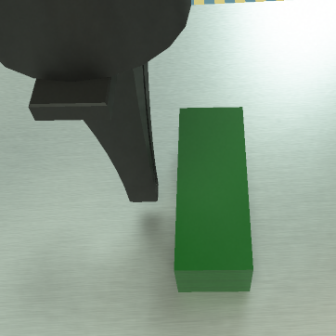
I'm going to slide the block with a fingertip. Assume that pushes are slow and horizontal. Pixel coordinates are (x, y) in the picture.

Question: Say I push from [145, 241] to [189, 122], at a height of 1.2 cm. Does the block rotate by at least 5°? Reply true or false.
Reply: true
